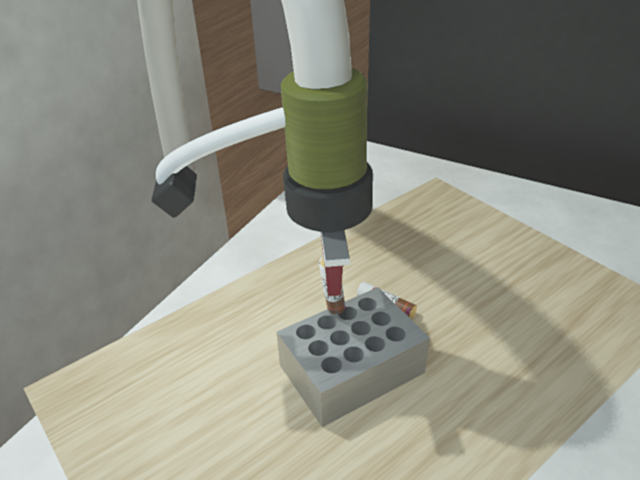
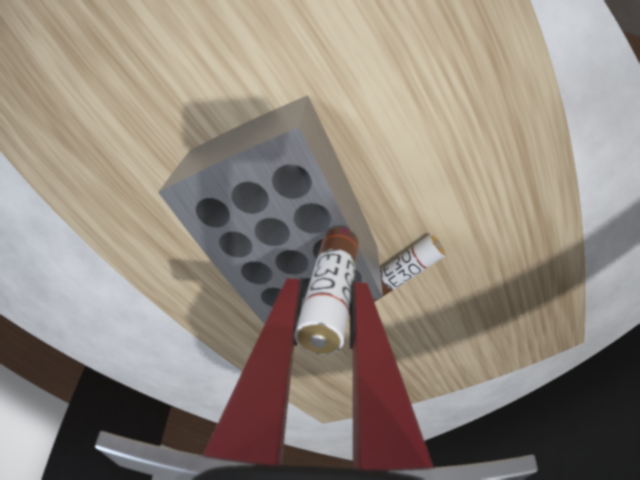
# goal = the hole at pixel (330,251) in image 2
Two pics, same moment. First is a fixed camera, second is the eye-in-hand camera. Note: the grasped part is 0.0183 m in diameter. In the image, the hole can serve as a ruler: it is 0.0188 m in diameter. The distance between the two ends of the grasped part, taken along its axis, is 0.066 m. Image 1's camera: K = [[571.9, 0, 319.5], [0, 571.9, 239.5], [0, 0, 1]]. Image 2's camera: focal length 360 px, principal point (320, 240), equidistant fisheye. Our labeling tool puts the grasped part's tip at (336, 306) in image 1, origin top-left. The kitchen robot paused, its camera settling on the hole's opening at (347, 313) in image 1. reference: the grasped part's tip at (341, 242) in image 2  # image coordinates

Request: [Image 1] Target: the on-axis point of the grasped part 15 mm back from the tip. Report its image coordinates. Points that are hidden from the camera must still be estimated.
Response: (334, 297)

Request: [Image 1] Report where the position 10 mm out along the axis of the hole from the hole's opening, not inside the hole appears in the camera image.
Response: (347, 305)

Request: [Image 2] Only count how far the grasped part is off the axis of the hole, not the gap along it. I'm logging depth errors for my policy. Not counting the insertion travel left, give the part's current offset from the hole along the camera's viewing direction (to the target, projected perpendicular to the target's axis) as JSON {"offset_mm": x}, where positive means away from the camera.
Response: {"offset_mm": -10}

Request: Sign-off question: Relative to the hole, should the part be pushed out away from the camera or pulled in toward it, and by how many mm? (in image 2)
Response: Out away from the camera, 10 mm

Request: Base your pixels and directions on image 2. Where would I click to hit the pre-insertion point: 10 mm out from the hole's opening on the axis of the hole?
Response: (329, 264)

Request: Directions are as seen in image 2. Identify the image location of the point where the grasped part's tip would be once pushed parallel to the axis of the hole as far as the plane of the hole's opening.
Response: (341, 236)

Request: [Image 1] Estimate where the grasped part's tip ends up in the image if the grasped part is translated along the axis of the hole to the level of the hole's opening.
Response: (336, 310)

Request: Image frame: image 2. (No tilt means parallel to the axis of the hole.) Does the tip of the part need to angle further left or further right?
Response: Further left

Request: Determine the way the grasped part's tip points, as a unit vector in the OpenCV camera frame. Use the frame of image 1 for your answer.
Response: [0.11, 0.69, 0.71]

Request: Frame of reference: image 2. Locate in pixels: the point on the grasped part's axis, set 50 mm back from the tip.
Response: (325, 311)

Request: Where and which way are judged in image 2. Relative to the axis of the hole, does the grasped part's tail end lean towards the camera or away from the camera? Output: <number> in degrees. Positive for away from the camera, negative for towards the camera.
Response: -6

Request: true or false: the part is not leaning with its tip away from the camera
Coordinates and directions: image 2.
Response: false

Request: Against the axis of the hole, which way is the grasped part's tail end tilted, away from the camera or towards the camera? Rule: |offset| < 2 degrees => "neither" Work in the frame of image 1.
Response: Towards

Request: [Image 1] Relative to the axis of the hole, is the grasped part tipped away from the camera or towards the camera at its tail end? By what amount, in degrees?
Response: Towards, 8 degrees
